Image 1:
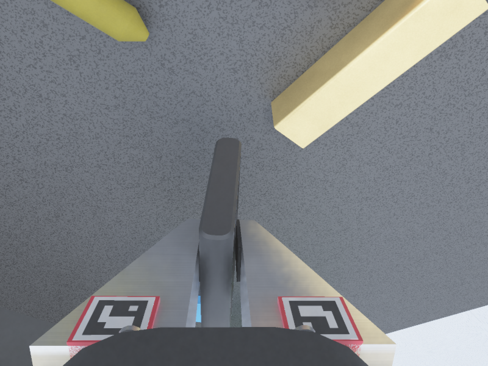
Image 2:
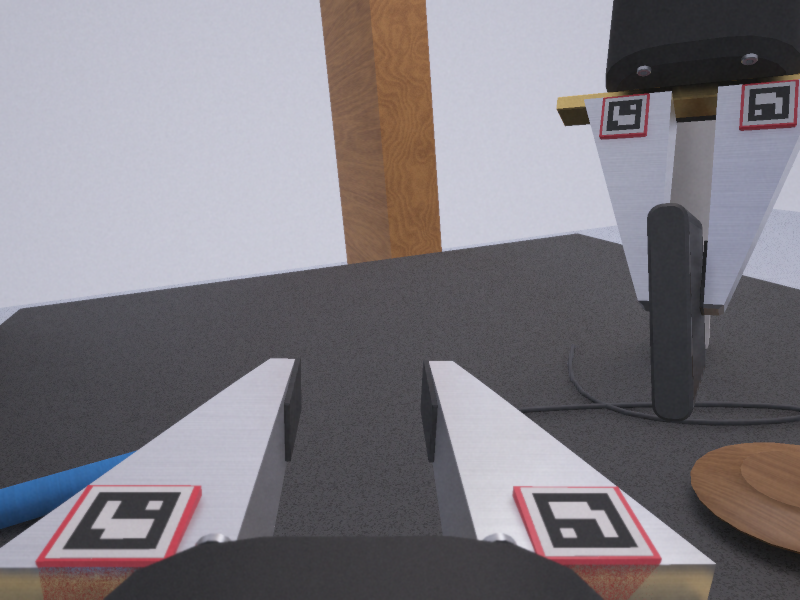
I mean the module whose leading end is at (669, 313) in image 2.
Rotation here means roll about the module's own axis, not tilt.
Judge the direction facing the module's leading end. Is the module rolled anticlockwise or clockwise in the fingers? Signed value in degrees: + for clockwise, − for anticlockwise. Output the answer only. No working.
-4

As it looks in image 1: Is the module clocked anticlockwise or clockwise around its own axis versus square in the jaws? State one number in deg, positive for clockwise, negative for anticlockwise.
+4

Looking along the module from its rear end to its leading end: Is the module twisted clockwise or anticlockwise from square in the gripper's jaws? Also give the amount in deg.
clockwise, 4°
